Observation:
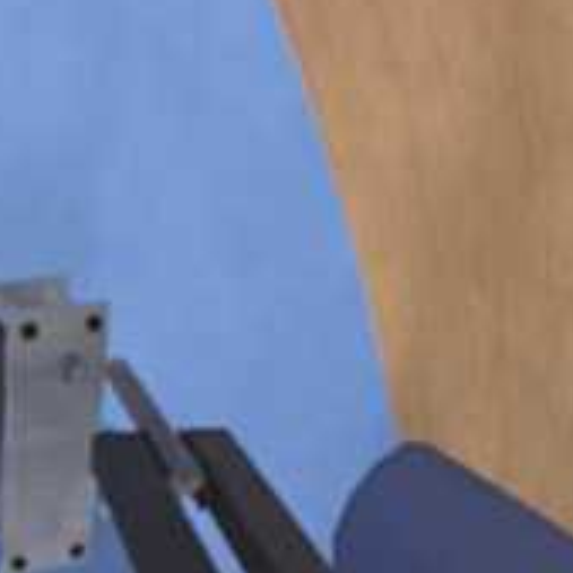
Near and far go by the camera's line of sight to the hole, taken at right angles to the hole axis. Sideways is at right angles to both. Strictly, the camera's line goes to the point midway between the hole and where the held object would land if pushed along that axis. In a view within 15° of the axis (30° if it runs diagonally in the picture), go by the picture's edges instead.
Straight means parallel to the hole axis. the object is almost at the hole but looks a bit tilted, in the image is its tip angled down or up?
its tip is angled up.
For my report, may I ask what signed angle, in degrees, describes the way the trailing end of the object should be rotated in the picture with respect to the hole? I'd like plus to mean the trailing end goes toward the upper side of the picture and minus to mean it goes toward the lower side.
+10°
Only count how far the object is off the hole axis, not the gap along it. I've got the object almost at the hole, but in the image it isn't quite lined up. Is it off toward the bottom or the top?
top
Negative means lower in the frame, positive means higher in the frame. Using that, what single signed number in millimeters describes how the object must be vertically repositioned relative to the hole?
-7 mm
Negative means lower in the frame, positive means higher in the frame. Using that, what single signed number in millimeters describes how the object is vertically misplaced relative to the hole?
+7 mm
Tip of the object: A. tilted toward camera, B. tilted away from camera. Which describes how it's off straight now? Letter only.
B
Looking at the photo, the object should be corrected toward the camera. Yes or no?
Yes
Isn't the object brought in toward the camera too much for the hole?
No
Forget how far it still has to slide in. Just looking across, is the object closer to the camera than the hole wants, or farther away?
farther away
